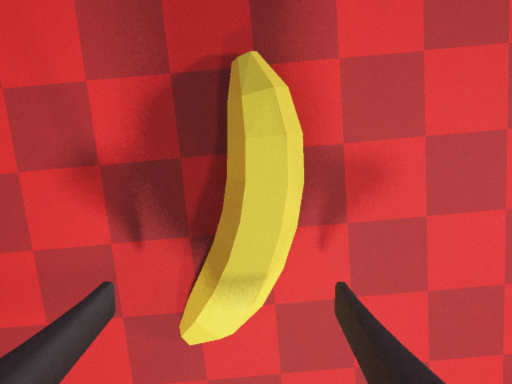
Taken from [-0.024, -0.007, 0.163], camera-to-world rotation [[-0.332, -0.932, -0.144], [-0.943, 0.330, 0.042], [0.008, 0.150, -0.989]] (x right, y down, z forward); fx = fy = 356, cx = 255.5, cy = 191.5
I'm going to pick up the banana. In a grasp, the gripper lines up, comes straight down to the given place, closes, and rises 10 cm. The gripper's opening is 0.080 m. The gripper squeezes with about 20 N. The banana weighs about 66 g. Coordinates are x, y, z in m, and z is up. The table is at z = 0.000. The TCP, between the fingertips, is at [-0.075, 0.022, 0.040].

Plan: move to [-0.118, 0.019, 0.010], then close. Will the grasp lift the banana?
No.

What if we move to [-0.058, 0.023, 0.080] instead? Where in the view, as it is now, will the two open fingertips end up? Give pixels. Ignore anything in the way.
[20, 308] and [344, 308]
